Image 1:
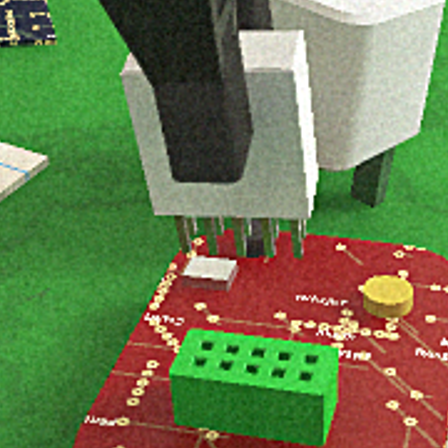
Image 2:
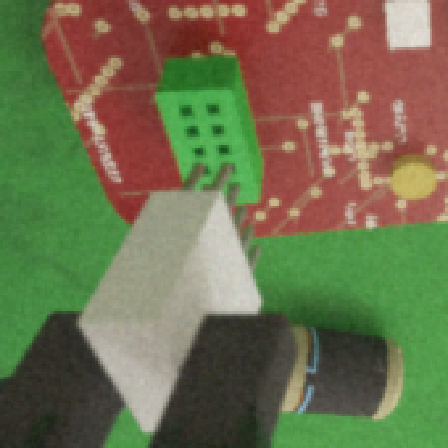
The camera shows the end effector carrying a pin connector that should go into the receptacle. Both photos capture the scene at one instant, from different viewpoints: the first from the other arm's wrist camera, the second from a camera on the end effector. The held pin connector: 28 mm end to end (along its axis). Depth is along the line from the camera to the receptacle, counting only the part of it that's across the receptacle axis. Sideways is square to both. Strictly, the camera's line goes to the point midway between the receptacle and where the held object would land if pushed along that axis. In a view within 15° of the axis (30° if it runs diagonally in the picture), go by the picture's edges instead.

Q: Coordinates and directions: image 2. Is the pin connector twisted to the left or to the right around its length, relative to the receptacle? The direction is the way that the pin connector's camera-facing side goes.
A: Left

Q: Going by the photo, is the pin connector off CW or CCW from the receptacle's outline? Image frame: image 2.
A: It's off 4° CCW.

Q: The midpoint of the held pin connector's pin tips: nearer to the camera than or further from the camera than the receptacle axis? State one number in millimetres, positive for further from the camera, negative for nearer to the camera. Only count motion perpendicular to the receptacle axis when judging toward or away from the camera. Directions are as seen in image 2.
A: -3.0

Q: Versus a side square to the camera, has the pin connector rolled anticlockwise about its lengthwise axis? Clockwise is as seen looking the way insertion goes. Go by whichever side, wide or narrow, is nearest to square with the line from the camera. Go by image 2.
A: Yes

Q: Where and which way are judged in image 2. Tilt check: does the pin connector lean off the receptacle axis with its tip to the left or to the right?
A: Right
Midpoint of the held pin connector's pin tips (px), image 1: (244, 243)
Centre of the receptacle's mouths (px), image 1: (254, 360)
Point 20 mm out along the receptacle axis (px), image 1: (248, 225)
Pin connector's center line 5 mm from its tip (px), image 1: (239, 213)
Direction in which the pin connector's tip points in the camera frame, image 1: [0.21, 0.59, 0.78]
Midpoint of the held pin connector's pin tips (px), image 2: (229, 208)
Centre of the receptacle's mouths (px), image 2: (210, 151)
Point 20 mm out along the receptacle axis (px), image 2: (194, 248)
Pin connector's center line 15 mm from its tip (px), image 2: (191, 291)
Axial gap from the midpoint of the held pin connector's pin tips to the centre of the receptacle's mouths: 14.8 mm
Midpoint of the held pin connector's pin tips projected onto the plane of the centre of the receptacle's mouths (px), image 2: (238, 139)
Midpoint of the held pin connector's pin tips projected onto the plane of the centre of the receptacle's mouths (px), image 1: (249, 339)

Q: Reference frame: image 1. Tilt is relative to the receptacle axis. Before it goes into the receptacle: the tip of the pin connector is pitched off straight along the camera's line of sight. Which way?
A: Away from the lens
